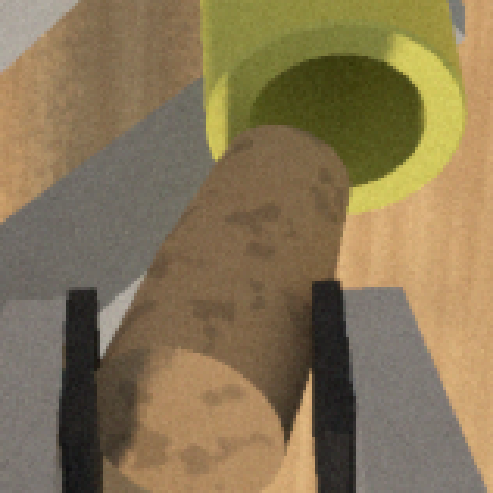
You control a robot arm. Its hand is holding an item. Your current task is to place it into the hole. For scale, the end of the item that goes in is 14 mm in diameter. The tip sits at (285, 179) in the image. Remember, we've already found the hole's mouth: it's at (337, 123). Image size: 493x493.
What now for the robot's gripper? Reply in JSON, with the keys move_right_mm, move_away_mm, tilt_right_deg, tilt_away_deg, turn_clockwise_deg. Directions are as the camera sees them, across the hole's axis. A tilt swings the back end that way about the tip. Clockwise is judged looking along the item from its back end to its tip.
{"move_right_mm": 4.7, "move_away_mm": -3.0, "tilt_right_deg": 18, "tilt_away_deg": 6, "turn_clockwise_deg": 0}
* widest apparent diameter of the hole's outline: 179 px
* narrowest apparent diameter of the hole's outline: 134 px
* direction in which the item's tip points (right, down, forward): [0.24, -0.47, 0.85]
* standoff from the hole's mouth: 2.8 mm
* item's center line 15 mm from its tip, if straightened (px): (297, 316)
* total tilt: 19°
